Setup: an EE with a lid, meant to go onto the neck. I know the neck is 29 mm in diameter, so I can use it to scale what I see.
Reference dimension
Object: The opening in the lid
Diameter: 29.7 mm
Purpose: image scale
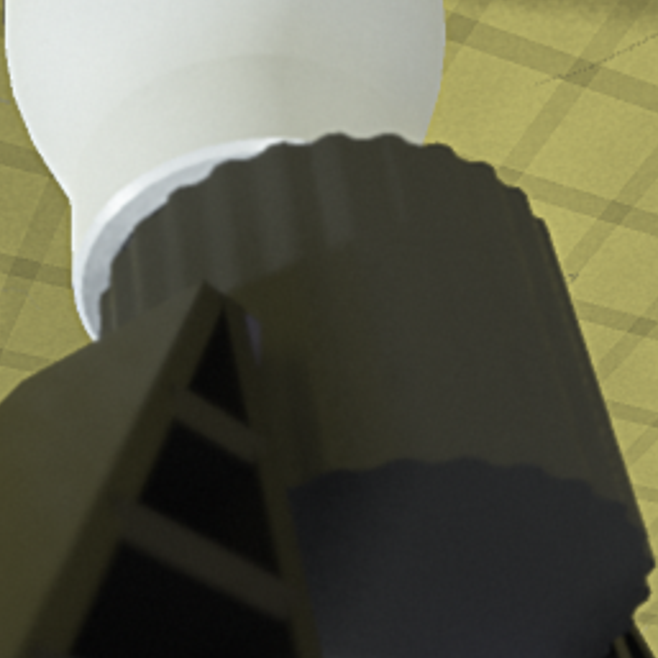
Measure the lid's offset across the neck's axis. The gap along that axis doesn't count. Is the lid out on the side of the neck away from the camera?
No

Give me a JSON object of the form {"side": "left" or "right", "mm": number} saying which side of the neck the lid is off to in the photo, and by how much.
{"side": "right", "mm": 4.9}
